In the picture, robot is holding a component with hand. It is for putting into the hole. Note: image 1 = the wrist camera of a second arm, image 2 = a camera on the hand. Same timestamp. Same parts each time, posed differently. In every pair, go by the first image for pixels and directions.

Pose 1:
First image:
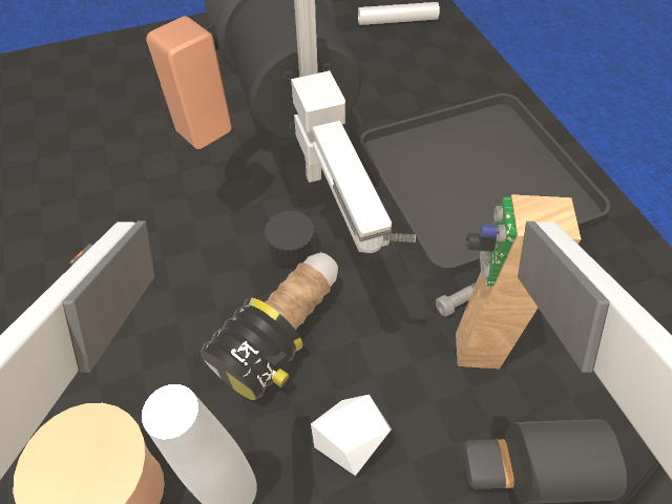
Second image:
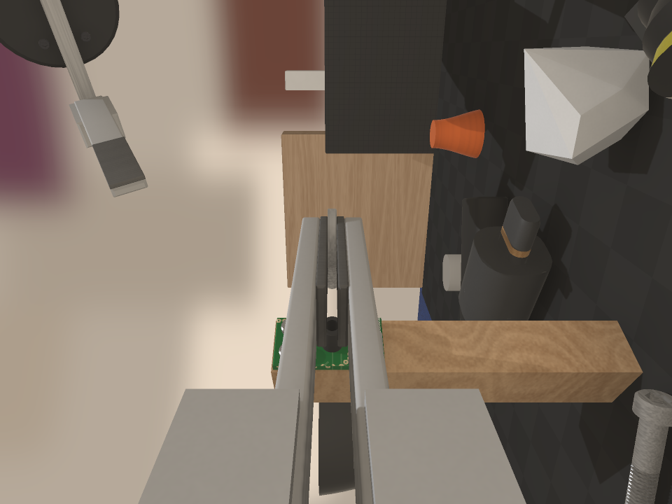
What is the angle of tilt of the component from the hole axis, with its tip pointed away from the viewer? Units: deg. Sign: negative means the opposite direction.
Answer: 0
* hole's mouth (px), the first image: [467, 241]
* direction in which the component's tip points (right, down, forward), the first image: [1.00, 0.06, -0.04]
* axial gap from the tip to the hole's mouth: 22.8 mm

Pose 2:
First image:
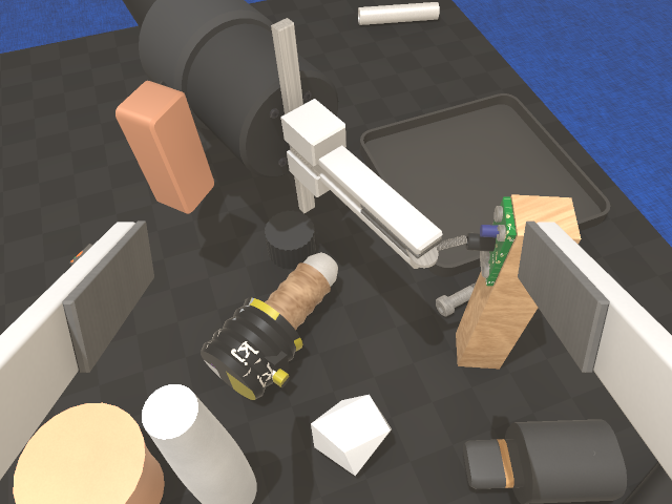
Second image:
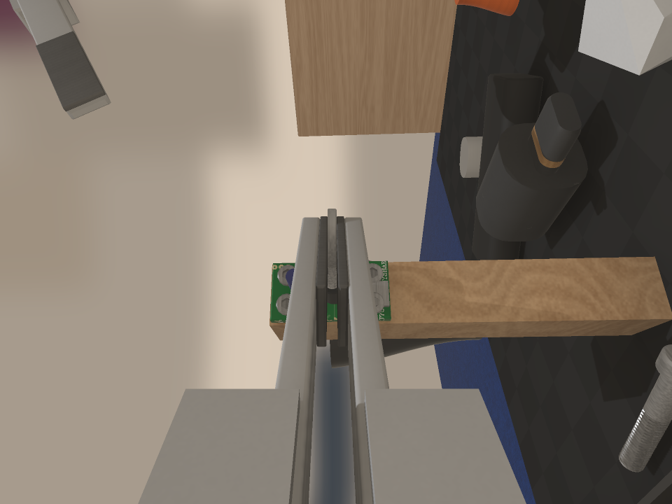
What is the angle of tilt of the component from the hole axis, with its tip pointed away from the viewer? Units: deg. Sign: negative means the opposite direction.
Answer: 10
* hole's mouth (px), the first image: [467, 241]
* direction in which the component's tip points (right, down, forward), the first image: [0.96, -0.24, 0.12]
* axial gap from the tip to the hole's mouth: 0.8 mm

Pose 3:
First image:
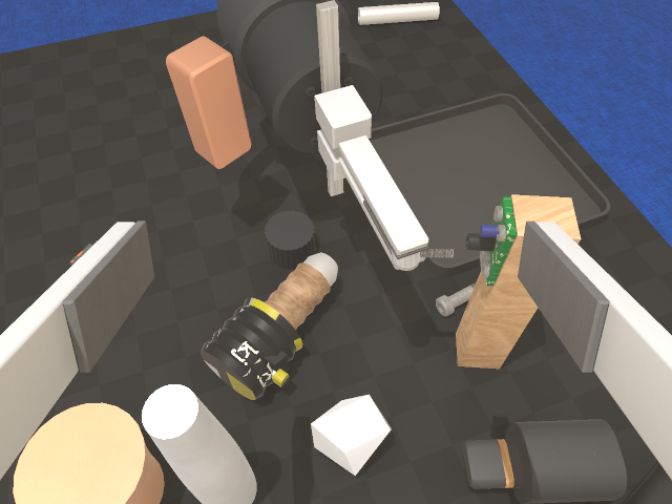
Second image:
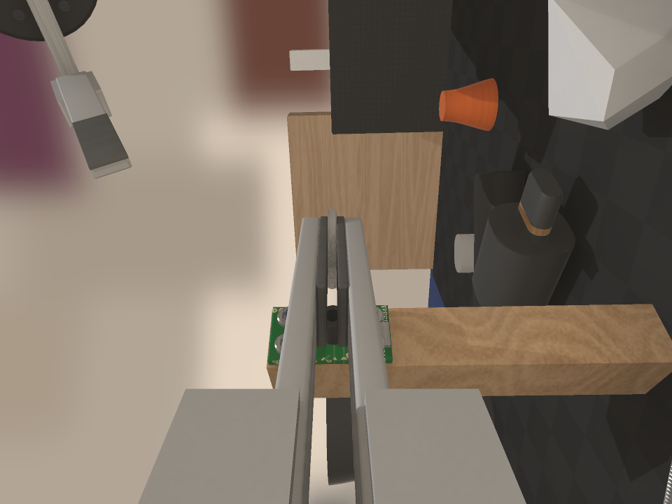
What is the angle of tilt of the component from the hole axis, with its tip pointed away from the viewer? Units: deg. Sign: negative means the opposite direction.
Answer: 0
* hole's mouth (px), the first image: [467, 241]
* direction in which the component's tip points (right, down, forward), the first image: [1.00, 0.01, -0.05]
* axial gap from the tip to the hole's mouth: 6.6 mm

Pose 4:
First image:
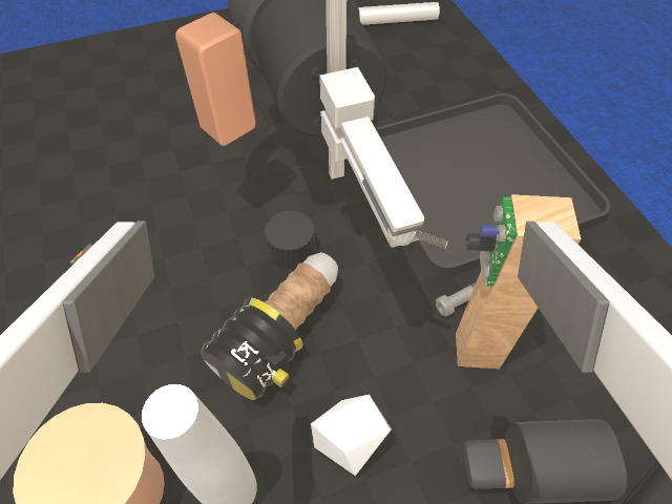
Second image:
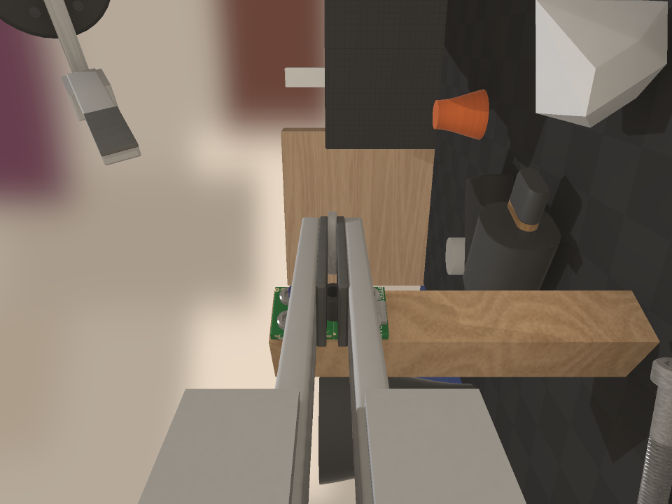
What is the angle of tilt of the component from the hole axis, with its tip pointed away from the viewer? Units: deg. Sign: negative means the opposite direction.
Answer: -13
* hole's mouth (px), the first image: [467, 241]
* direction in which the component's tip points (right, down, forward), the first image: [0.90, 0.35, -0.25]
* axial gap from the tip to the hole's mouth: 9.1 mm

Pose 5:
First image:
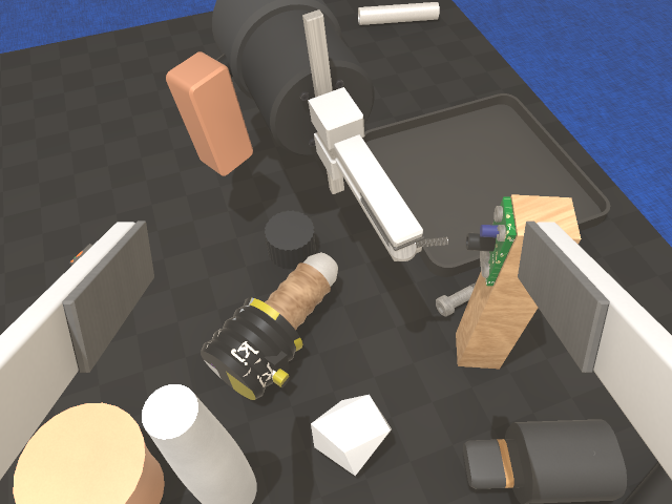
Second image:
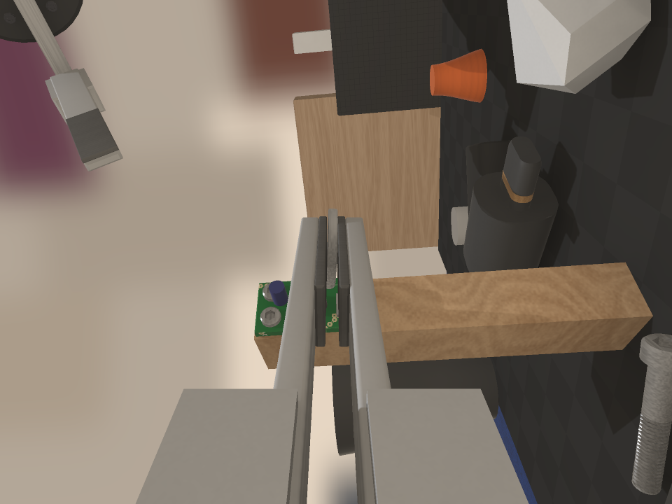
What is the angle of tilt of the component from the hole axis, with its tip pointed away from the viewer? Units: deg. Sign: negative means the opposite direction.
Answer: -4
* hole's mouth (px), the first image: [467, 241]
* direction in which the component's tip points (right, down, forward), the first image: [0.99, -0.08, -0.12]
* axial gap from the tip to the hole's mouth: 7.4 mm
